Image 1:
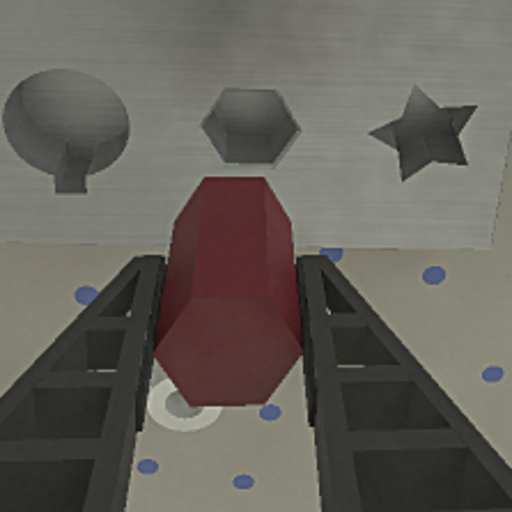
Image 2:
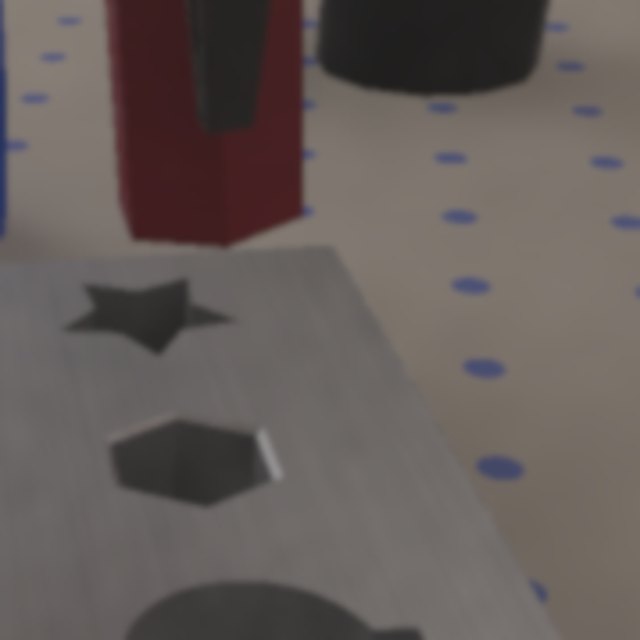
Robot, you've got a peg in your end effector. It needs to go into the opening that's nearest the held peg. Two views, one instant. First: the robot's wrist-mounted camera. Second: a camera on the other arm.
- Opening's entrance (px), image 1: (249,129)
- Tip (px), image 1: (233,221)
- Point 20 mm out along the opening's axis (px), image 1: (247,173)
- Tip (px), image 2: (209,210)
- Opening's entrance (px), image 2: (190,456)
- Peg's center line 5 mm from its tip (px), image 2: (207,172)
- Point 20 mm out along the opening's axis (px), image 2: (197,329)
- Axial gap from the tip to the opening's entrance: 37.9 mm
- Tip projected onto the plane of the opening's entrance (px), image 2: (194,465)
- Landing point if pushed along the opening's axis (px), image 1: (240,129)

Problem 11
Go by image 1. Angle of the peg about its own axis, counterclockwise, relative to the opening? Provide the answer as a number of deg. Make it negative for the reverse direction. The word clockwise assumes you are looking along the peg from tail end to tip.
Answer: 0

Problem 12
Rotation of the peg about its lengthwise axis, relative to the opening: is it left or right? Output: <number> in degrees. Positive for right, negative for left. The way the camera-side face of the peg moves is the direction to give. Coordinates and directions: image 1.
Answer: 0

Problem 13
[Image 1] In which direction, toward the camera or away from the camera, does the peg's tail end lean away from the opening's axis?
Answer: Toward

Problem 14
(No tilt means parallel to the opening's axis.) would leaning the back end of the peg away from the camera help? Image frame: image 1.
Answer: yes

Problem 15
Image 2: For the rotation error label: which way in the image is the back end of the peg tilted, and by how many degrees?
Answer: Left, 5°

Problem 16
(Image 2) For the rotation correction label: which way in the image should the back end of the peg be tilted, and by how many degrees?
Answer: Right, 5°

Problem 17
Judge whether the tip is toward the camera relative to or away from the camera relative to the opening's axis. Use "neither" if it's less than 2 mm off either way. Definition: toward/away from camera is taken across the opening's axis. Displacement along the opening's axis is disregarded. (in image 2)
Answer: Toward
